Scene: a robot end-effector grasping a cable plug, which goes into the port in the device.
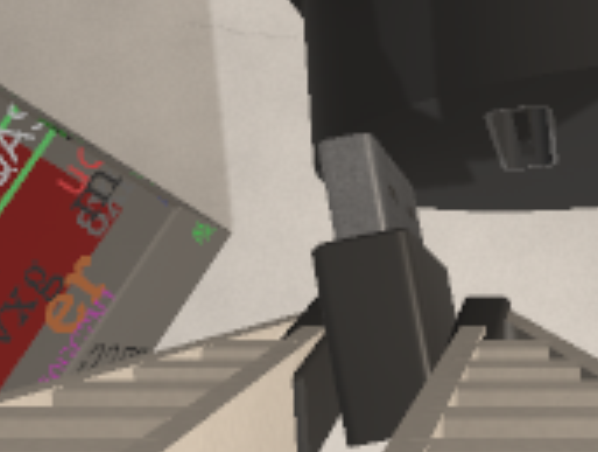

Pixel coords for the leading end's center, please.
(370, 166)
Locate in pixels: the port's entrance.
(524, 141)
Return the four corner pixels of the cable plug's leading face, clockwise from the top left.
(314, 140), (370, 129), (413, 186), (369, 195)
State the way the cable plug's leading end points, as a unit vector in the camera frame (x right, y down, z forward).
[-0.20, -0.97, 0.11]
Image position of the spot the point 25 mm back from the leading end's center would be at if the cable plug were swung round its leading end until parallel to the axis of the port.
(386, 389)
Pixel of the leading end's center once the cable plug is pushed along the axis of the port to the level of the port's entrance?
(367, 135)
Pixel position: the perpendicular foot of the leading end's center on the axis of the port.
(527, 170)
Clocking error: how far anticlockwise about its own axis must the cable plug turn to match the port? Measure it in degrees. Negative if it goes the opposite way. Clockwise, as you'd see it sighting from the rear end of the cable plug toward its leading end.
0
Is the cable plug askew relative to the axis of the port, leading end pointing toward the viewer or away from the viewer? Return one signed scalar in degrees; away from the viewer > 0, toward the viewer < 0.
+1
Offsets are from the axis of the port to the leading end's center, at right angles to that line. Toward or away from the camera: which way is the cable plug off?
Toward the camera
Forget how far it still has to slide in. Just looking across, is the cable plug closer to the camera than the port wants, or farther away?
closer
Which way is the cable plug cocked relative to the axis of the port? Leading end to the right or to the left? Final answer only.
left
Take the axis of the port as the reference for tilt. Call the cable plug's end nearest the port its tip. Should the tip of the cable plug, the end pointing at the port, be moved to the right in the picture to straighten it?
Yes
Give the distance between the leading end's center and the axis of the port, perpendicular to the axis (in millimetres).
20 mm
